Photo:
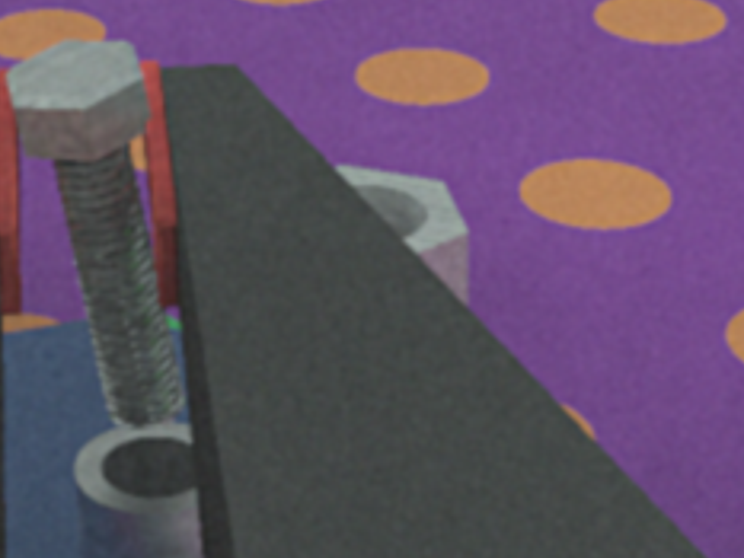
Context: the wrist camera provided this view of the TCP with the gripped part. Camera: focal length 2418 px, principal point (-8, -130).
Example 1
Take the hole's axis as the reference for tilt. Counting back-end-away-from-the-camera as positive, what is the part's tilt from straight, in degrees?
-2.3 degrees

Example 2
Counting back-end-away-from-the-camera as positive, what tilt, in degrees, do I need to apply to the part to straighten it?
2.3 degrees

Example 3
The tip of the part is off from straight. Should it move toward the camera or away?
toward

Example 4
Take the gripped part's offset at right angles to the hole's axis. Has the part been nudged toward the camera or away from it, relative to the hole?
Away from it

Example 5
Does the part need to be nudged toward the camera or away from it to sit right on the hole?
Toward it

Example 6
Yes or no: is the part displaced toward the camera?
No

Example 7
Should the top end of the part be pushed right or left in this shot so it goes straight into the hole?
Right.
